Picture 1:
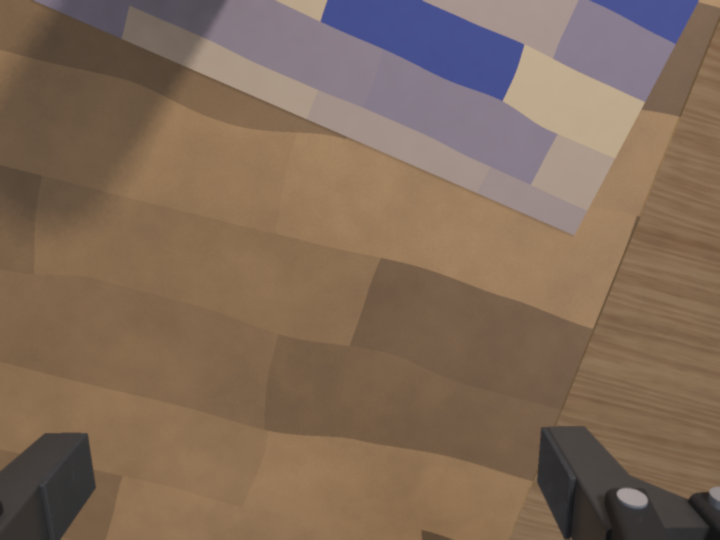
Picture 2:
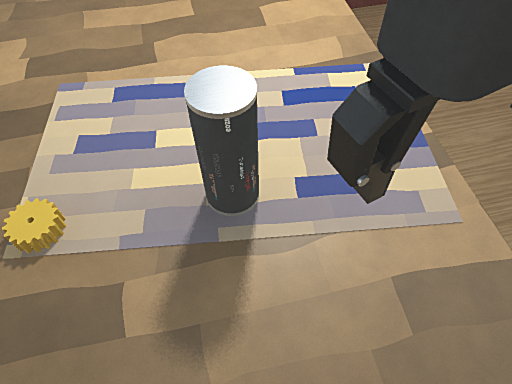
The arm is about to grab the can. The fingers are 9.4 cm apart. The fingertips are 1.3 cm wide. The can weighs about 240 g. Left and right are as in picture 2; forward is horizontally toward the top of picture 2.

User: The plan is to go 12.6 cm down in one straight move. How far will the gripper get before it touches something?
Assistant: All the way
